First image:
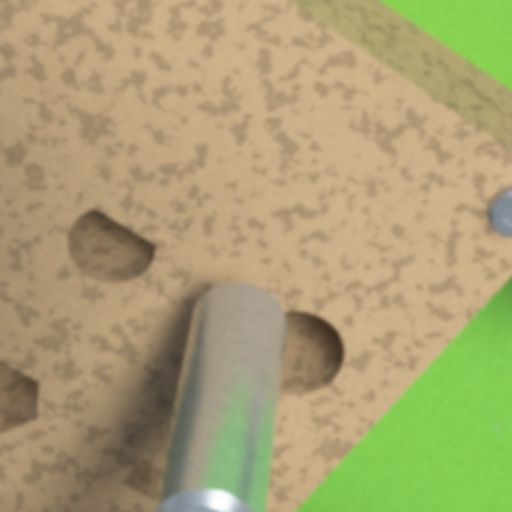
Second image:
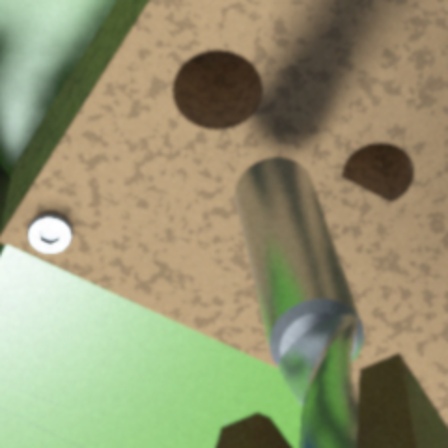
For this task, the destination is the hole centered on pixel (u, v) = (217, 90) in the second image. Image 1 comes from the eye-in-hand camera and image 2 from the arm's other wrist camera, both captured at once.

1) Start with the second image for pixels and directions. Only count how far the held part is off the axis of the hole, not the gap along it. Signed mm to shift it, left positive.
6 mm
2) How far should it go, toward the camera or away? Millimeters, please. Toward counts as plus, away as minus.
+11 mm
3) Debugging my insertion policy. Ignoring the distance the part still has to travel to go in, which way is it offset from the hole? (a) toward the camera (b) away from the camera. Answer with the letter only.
b
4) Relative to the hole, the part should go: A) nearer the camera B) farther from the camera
A
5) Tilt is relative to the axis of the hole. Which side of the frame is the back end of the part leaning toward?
Right
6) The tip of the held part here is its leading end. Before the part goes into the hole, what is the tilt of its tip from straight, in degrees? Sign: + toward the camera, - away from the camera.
-3°
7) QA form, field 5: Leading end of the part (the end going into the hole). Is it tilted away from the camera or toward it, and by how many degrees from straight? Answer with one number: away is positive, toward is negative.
3°
